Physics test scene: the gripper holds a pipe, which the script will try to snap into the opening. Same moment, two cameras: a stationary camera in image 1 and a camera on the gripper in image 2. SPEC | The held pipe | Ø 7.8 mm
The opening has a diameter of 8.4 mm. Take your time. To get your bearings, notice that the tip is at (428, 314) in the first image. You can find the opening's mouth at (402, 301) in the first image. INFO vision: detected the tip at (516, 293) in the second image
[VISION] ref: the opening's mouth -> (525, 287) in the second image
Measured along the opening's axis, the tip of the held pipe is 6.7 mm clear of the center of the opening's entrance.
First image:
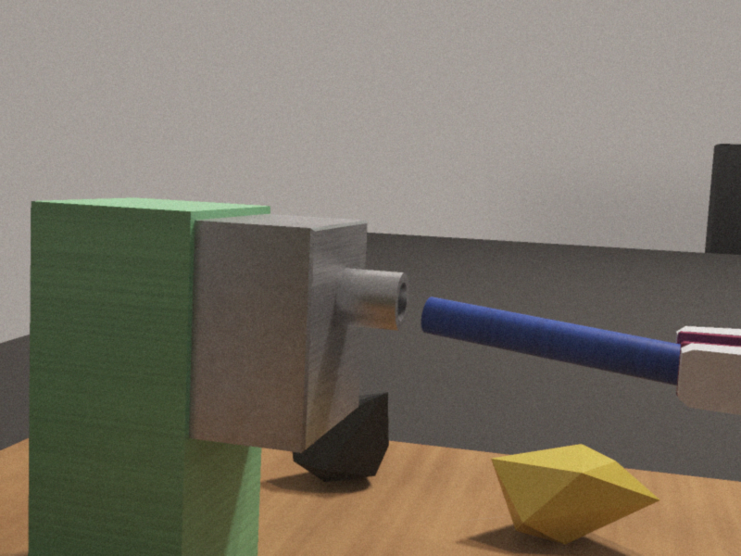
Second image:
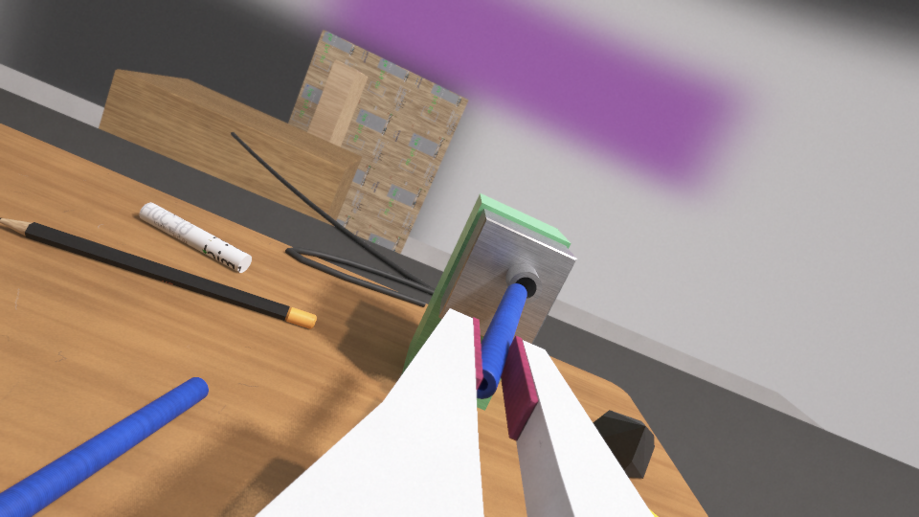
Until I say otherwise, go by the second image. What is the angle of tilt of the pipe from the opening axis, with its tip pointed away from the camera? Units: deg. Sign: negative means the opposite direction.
5
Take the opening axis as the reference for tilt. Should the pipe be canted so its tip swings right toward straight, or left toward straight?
Left
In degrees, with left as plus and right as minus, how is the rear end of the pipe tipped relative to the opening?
+11°
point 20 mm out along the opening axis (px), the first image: (494, 309)
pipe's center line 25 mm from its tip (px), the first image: (542, 337)
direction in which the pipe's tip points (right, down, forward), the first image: [-0.89, -0.17, 0.43]
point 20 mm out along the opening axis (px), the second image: (531, 305)
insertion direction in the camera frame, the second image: [0.00, -0.22, 0.97]
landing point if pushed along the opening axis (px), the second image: (514, 288)
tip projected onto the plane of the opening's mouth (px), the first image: (398, 312)
